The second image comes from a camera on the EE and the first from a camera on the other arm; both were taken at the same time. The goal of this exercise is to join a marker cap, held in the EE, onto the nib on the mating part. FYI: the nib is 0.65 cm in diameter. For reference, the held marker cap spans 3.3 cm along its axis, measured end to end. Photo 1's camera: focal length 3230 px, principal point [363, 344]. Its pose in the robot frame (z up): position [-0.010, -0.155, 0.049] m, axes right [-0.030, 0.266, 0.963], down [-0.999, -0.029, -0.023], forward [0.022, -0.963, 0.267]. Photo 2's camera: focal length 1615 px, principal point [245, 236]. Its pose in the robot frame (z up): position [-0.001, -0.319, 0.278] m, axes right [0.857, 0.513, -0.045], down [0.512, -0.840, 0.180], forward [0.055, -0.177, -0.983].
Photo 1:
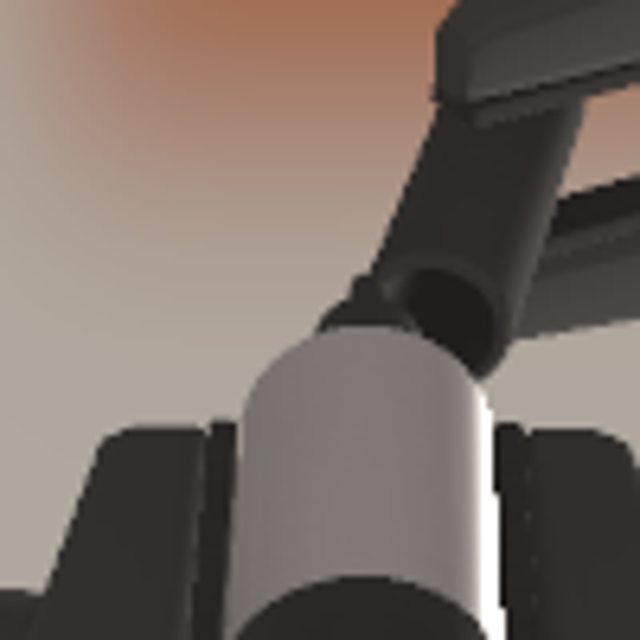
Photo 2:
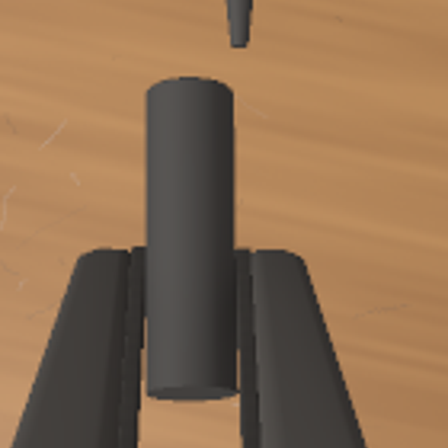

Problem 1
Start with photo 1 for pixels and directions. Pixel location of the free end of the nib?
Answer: [366, 287]
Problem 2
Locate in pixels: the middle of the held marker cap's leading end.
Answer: [433, 324]
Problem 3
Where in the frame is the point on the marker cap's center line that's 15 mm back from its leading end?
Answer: [474, 213]
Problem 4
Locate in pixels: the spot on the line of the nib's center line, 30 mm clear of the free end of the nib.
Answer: [368, 70]
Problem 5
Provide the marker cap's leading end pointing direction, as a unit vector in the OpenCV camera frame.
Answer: [-0.19, 0.48, -0.86]
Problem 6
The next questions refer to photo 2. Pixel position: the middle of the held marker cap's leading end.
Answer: [189, 91]
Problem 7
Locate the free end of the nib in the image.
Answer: [239, 46]
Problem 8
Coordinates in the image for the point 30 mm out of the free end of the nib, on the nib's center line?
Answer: [239, 317]
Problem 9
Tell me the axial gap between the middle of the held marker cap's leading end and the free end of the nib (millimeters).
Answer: 6
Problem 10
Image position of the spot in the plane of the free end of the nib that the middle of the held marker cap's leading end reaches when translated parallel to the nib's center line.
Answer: [190, 38]
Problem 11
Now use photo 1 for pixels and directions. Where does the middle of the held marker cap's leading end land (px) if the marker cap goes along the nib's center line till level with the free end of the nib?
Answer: [434, 373]
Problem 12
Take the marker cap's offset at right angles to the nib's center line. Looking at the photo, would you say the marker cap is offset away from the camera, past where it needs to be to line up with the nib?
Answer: Yes
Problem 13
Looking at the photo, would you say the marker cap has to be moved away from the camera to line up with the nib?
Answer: No
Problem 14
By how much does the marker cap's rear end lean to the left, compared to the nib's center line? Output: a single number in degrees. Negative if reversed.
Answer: -11
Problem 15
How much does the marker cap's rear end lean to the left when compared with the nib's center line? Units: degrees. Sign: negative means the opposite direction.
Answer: -11
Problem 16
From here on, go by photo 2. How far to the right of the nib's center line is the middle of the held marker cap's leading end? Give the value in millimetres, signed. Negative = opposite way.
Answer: -5
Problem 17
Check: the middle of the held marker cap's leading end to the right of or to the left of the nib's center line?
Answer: left
